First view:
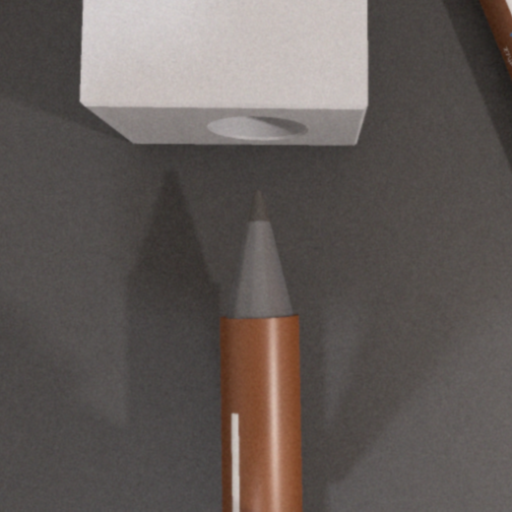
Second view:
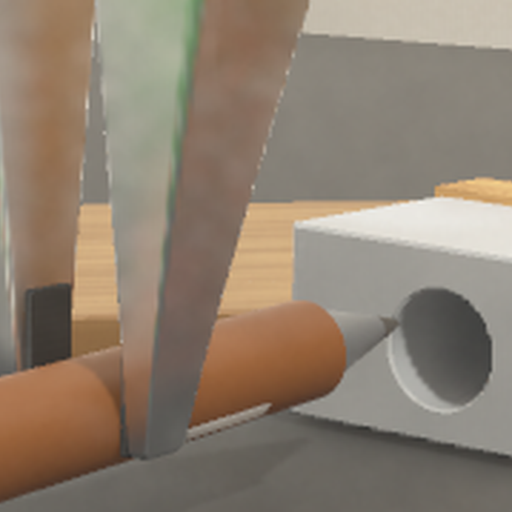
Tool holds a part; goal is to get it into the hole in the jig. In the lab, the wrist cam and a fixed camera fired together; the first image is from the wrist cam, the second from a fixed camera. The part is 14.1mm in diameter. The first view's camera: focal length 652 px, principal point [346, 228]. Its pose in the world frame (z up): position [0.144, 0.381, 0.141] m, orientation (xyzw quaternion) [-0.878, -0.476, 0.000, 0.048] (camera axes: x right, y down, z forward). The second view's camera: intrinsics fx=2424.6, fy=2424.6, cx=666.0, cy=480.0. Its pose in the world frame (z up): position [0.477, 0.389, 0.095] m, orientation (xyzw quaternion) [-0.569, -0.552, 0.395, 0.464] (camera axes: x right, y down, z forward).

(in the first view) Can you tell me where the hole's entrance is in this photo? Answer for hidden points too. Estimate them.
[258, 129]
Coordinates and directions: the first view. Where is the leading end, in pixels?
[257, 191]
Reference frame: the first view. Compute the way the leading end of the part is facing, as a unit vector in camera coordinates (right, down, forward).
[-0.02, -1.00, 0.06]
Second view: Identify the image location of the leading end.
[394, 323]
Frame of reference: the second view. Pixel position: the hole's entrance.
[439, 350]
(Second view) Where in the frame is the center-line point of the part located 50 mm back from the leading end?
[180, 386]
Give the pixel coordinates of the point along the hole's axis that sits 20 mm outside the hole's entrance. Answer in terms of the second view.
[362, 371]
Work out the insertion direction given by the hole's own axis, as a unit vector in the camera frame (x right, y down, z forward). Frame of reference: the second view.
[0.48, -0.20, 0.86]
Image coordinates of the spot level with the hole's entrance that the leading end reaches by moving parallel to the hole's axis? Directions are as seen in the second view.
[444, 311]
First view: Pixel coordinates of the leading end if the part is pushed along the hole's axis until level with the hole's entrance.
[258, 121]
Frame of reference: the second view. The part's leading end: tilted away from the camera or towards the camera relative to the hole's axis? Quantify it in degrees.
away, 1°
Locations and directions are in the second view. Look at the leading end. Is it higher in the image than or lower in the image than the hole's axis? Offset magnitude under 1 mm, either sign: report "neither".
higher
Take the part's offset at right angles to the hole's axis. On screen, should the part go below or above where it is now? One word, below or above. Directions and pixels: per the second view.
below
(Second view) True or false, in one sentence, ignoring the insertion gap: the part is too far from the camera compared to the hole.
False, it is not too far from the camera.
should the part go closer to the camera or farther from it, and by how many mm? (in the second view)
farther from the camera, 2.7 mm
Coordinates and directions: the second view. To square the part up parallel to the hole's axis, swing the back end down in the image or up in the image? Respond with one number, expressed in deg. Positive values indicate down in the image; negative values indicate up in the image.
-1
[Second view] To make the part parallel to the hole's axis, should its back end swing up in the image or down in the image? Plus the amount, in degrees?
up, 1°
